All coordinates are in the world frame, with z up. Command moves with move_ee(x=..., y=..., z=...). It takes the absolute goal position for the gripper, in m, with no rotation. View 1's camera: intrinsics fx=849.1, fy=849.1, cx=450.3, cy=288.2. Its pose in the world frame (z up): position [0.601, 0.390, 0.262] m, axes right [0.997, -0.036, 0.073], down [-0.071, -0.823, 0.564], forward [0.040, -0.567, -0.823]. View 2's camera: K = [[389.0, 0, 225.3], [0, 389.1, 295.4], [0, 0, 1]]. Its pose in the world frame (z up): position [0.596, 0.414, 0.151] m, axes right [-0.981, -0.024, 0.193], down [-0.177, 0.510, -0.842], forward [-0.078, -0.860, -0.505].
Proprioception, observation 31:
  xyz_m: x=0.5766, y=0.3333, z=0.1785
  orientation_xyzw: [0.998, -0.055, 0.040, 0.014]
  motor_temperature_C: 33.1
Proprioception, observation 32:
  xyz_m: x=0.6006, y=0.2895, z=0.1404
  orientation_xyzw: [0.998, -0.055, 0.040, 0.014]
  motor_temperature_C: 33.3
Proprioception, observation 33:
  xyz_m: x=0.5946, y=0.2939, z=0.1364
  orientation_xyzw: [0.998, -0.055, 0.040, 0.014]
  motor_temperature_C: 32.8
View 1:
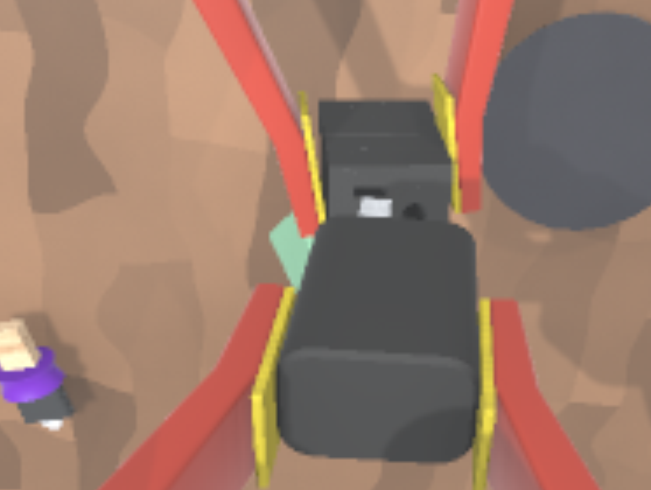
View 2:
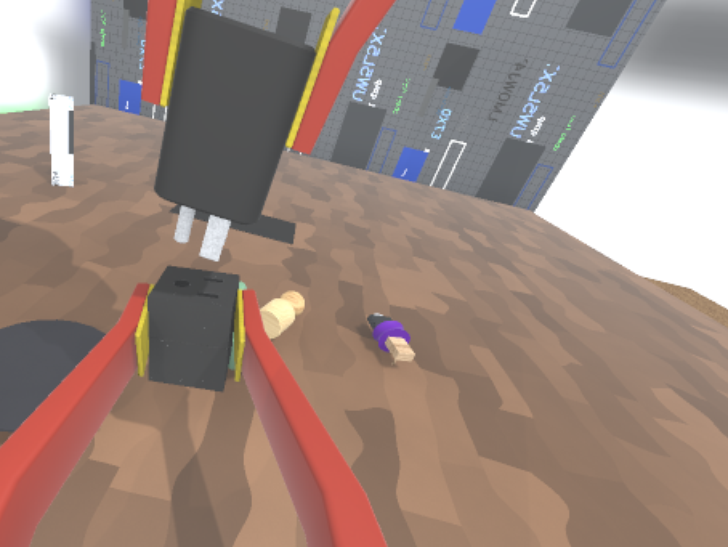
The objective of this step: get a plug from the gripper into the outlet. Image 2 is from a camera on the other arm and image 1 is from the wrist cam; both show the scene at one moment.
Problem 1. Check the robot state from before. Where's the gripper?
x=0.5946, y=0.2939, z=0.1364
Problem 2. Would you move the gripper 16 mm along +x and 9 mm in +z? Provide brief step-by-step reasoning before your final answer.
Now at x=0.5946, y=0.2939, z=0.1364
Move by x=0.0160, y=0.0000, z=0.0090
x: 0.5946 + 0.0160 = 0.6106
y: 0.2939 + 0.0000 = 0.2939
z: 0.1364 + 0.0090 = 0.1454
So: move_ee(x=0.6106, y=0.2939, z=0.1454)
